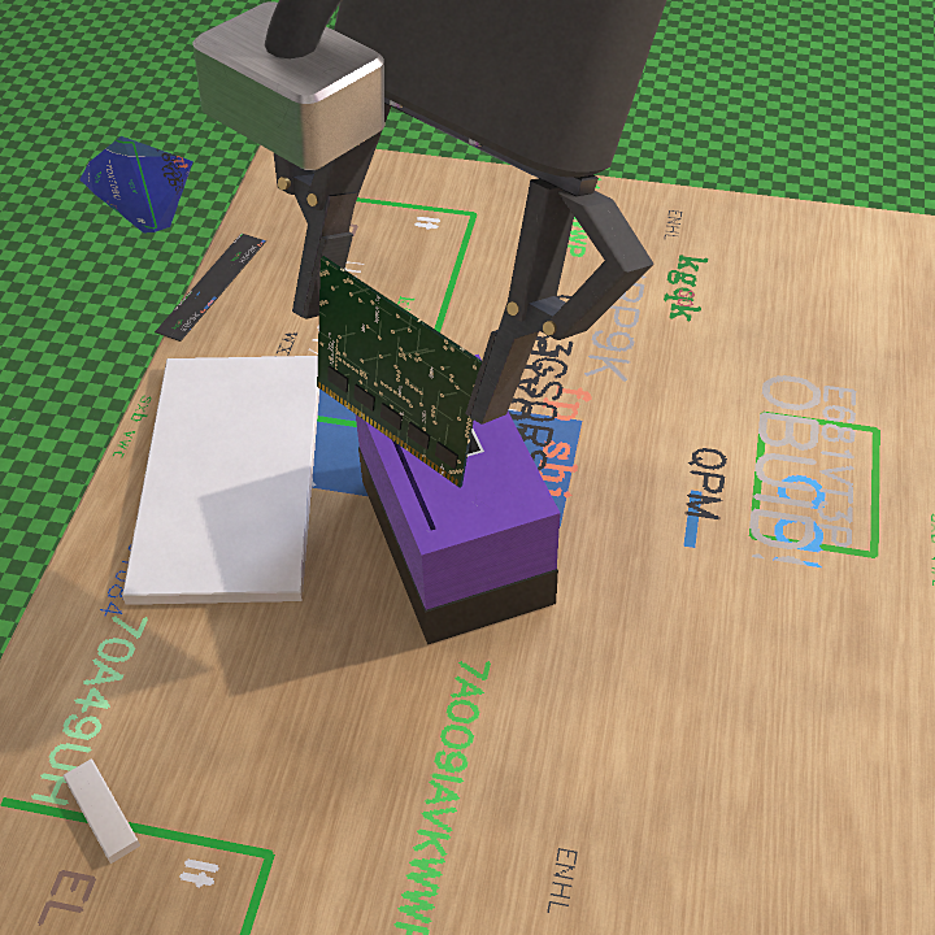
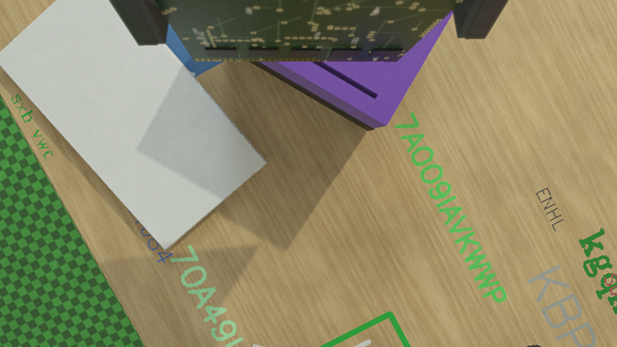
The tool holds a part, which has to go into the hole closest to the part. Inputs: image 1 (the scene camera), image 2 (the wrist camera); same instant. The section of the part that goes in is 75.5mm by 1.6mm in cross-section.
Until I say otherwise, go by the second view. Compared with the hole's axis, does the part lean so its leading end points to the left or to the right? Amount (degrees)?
Left, 6°

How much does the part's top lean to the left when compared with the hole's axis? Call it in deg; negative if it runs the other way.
-6

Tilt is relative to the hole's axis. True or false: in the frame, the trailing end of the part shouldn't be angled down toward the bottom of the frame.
False

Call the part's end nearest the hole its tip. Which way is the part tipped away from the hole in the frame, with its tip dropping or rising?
dropping

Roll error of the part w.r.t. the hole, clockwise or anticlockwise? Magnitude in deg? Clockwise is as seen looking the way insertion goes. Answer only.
Anticlockwise, 31°

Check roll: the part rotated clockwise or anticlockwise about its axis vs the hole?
Anticlockwise

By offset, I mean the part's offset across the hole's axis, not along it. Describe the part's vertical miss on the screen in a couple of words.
Too far down

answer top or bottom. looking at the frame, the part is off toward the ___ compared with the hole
bottom

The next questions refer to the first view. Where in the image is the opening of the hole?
x=403, y=460

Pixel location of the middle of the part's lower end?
x=387, y=435

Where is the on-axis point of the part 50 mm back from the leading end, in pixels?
x=396, y=347

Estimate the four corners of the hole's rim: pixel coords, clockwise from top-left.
x=374, y=399, x=379, y=397, x=435, y=527, x=430, y=528

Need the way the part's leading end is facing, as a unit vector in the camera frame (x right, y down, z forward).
[-0.12, 0.63, 0.77]

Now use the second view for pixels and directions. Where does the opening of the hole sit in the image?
x=299, y=51

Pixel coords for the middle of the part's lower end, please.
x=297, y=59

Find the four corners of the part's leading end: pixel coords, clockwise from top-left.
x=198, y=57, x=392, y=57, x=392, y=62, x=198, y=61

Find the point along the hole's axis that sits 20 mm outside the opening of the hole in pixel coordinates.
x=297, y=40

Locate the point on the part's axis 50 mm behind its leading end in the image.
x=309, y=7

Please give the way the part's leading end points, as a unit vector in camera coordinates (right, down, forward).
[-0.09, 0.01, 1.00]

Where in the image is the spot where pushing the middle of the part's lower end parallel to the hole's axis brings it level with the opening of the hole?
x=299, y=69

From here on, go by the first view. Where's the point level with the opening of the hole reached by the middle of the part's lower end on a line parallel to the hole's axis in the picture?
x=391, y=471

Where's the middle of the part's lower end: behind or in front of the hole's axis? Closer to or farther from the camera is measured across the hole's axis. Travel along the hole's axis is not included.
In front
